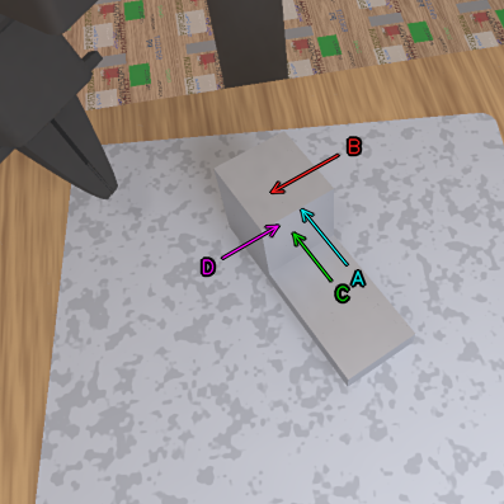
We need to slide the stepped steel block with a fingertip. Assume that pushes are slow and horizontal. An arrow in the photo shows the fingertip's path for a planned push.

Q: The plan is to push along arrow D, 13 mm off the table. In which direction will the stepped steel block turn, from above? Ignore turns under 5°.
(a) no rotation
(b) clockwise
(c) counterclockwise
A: b
